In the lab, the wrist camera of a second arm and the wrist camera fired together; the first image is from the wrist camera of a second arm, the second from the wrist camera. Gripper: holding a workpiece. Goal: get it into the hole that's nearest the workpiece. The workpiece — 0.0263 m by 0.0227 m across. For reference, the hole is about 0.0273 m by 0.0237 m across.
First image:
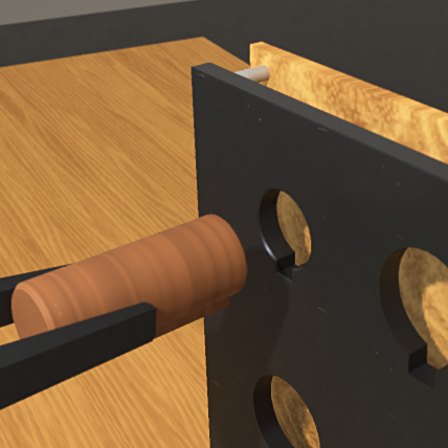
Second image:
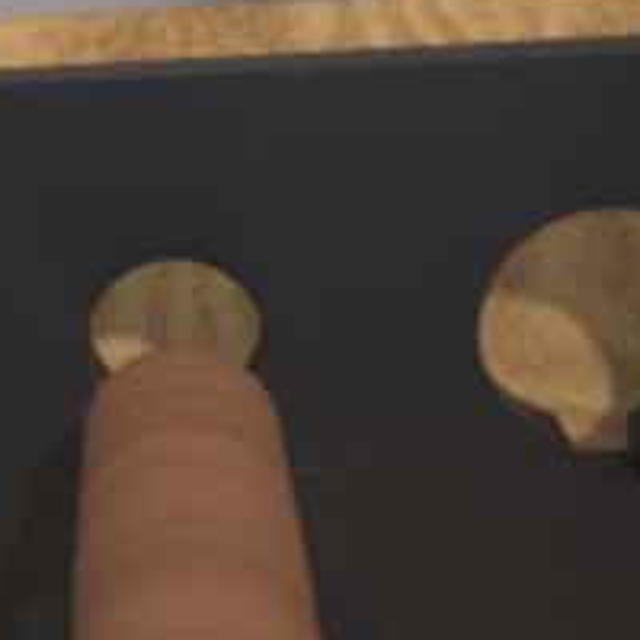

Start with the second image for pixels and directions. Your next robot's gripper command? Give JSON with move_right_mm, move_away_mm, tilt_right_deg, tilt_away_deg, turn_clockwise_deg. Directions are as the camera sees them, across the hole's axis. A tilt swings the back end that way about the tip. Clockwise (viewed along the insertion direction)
{"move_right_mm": 0.0, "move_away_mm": 0.1, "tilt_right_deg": 0, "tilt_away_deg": 0, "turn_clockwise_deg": 0}
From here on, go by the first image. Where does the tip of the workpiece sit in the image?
x=225, y=252
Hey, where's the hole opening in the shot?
x=282, y=230
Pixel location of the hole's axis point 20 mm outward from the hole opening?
x=224, y=253
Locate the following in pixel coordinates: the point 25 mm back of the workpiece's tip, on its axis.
x=143, y=284
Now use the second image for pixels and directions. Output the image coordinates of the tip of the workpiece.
x=181, y=430
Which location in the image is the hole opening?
x=176, y=345
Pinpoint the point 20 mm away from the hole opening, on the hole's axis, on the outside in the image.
x=181, y=432
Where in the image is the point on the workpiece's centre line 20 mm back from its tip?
x=188, y=544
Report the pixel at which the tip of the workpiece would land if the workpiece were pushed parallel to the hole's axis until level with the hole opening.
x=176, y=344
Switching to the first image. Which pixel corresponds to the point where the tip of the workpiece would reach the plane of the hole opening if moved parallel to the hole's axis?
x=282, y=229
